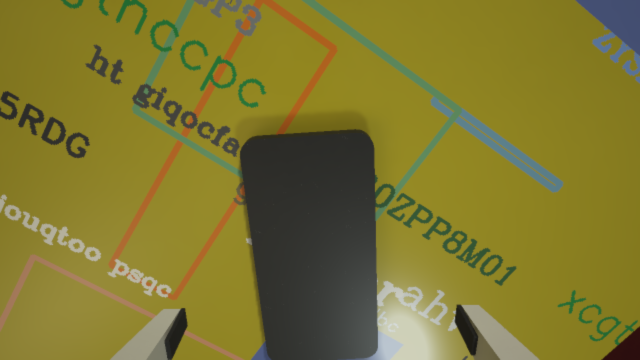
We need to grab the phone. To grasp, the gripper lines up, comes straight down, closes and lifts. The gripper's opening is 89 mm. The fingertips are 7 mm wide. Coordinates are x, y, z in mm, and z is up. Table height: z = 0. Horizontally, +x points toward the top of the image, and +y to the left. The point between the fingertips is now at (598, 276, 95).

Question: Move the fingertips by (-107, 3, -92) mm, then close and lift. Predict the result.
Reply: A finger catches its edge, and pushes it aside.

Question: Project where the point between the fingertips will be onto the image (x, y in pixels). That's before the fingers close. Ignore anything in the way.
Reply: (315, 359)
